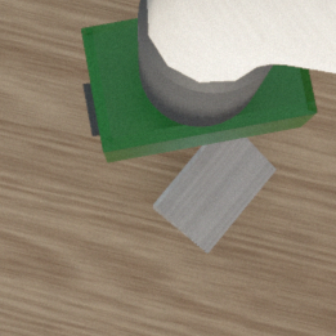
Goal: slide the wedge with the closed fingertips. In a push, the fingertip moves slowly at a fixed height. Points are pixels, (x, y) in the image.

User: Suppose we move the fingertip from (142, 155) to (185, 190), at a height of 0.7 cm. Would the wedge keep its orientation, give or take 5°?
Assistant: No
